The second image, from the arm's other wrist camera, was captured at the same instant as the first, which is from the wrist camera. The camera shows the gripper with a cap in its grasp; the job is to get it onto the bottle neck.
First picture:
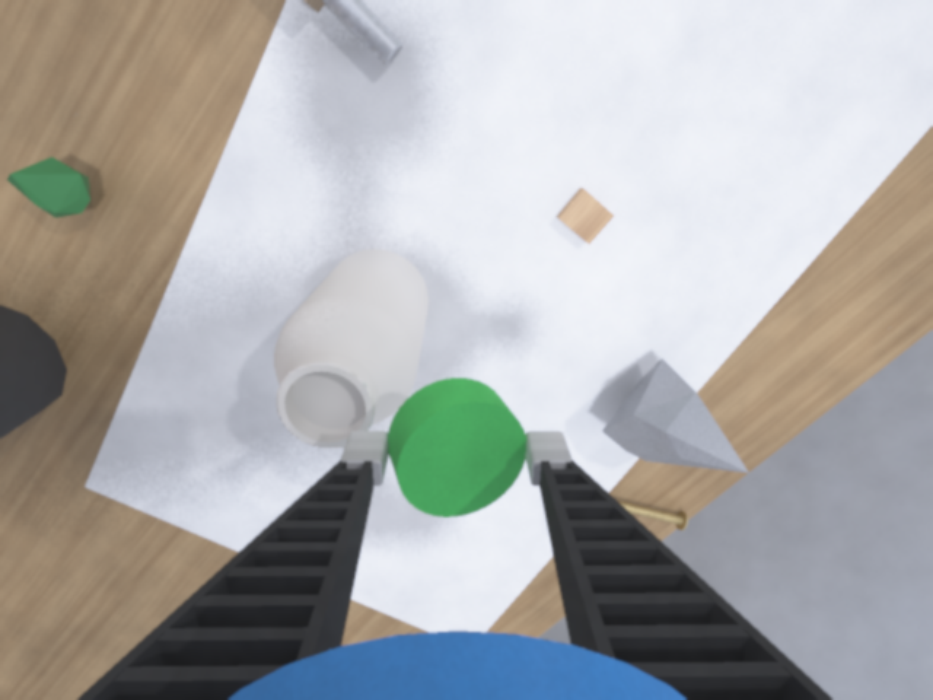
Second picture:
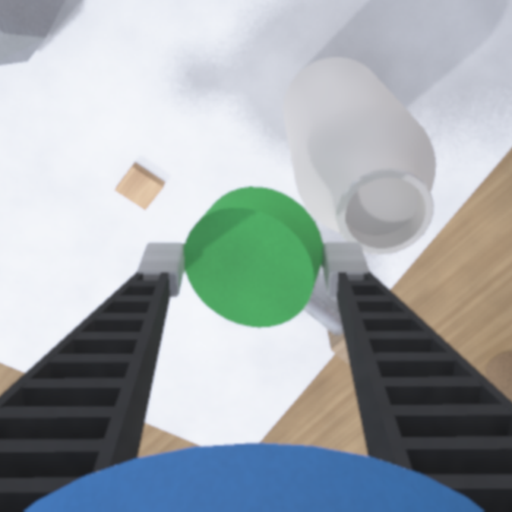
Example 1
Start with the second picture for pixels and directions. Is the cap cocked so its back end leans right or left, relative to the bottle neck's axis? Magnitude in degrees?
left, 16°
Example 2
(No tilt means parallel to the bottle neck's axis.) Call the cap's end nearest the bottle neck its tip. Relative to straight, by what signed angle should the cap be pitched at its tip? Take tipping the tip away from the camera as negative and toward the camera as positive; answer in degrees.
+6°
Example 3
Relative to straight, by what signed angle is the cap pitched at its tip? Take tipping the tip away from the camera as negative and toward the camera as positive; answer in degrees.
-6°
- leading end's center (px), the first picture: (449, 433)
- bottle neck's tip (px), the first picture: (325, 408)
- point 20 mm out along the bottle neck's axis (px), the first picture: (309, 440)
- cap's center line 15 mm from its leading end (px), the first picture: (464, 462)
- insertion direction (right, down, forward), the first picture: [-0.02, -0.39, 0.92]
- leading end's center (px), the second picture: (261, 243)
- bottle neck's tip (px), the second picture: (385, 214)
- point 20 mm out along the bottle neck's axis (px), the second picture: (401, 246)
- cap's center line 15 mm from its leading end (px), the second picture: (246, 269)
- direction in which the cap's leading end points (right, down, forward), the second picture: [0.28, -0.34, 0.90]
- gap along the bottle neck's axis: 17 mm
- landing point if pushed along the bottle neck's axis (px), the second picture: (261, 216)
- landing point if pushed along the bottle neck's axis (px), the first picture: (450, 405)
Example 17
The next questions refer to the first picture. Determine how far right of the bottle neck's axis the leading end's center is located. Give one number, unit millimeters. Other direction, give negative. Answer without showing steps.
40
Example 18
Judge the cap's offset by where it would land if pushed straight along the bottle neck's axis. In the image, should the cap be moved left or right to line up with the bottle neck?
Left
